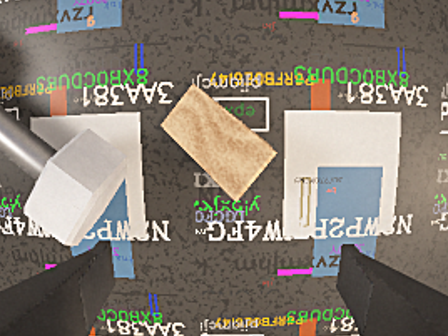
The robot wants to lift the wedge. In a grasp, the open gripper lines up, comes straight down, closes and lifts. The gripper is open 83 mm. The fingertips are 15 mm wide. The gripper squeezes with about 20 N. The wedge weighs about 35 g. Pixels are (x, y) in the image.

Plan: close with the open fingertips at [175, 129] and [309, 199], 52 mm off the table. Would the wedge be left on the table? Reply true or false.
true
